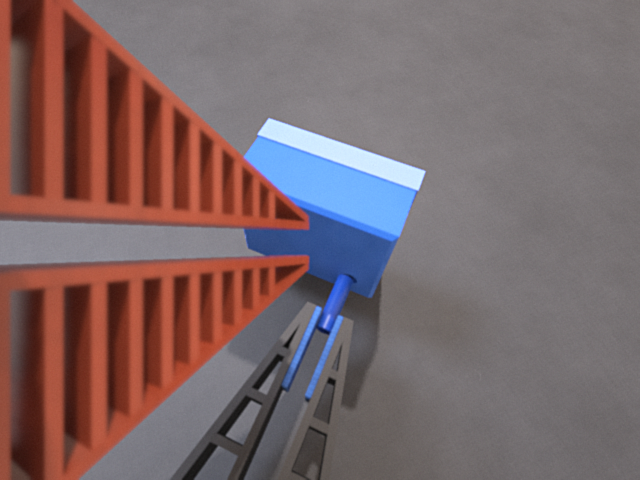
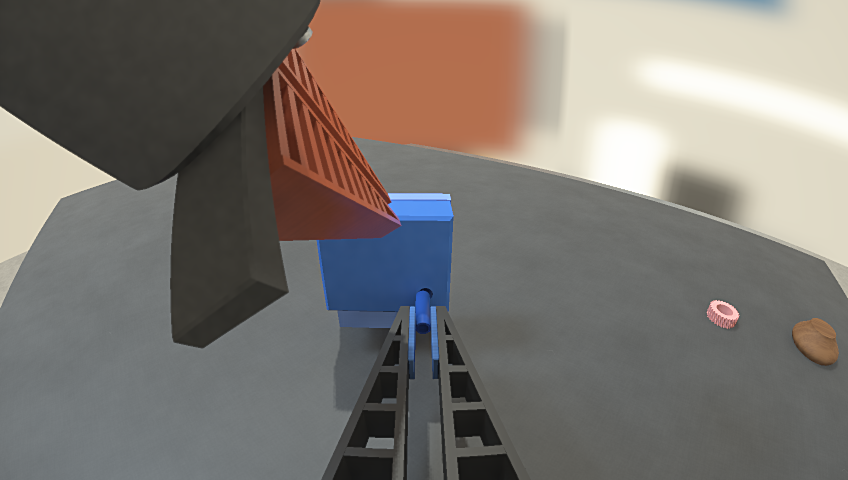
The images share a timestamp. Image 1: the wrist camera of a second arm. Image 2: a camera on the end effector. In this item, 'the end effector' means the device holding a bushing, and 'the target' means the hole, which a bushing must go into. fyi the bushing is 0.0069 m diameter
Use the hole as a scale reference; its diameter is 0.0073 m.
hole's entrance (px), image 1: (349, 278)
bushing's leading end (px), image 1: (345, 279)
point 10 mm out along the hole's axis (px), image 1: (340, 298)
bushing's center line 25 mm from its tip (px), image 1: (323, 330)
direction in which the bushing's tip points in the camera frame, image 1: [0.40, -0.78, 0.48]
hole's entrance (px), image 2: (425, 294)
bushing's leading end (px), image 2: (422, 296)
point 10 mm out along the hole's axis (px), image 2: (425, 306)
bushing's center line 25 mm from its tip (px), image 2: (423, 328)
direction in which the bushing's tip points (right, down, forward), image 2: [-0.03, -0.42, 0.91]
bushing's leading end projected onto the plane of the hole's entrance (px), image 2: (422, 296)
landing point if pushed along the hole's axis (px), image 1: (345, 278)
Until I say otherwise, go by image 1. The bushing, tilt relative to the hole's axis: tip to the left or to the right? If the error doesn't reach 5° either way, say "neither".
neither
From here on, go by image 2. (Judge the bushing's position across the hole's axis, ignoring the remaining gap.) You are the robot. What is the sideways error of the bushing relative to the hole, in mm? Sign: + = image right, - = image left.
-1.3 mm
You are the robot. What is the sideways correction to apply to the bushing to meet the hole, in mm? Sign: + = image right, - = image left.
+1.3 mm
